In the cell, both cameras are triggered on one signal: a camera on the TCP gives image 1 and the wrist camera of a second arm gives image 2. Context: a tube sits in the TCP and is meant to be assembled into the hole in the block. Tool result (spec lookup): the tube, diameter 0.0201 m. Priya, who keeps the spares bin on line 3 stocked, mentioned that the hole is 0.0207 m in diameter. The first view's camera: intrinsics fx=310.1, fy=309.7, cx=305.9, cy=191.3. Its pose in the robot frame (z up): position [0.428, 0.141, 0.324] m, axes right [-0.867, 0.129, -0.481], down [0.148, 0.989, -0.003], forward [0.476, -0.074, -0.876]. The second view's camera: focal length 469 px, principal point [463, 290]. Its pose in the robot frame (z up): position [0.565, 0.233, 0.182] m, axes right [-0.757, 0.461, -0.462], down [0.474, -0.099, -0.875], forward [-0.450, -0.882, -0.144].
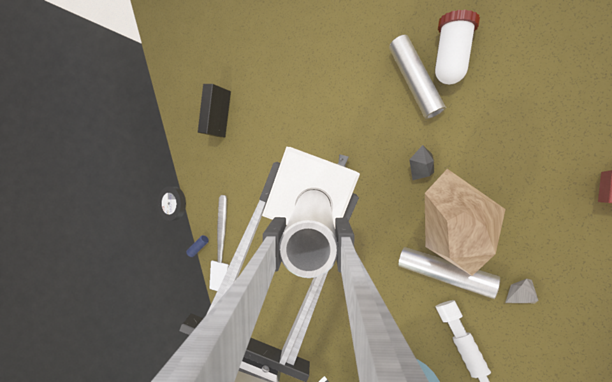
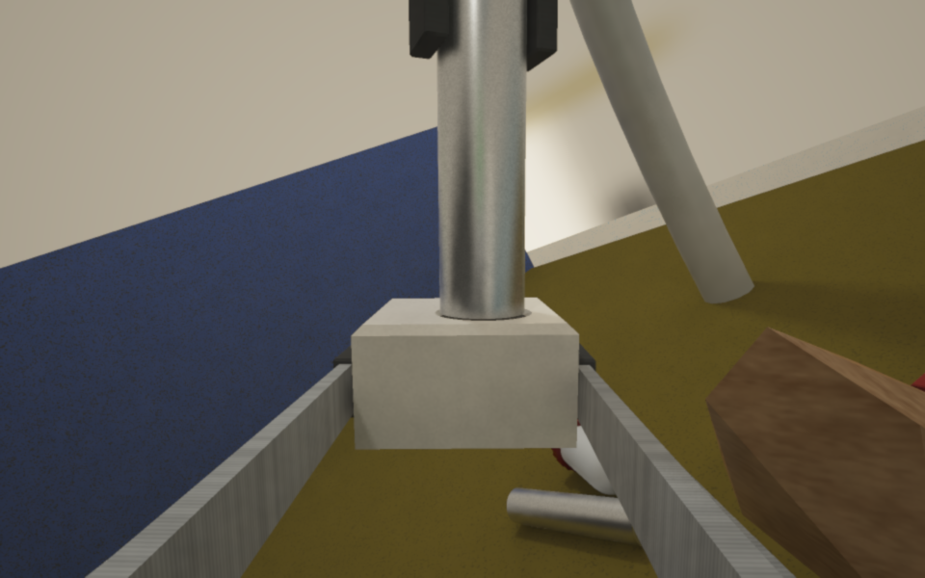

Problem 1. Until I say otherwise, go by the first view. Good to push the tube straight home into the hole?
Yes. It's lined up and straight, so push it straight in.
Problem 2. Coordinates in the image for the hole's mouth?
[313, 206]
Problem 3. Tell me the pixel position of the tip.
[313, 206]
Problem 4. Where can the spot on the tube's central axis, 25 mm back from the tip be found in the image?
[312, 215]
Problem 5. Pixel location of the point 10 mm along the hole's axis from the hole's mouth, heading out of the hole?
[313, 209]
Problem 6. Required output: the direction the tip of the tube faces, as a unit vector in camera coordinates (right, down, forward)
[0.04, -0.13, 0.99]
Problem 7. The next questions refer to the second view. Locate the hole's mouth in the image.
[483, 312]
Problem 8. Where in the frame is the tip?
[482, 311]
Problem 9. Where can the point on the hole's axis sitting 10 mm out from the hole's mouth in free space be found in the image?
[483, 270]
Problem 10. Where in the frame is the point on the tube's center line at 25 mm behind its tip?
[481, 205]
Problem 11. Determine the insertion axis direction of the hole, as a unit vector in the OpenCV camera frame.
[0.01, 0.99, 0.11]
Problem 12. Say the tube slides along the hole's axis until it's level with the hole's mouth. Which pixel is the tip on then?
[482, 312]
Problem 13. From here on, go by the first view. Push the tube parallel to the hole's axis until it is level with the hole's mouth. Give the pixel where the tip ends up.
[313, 206]
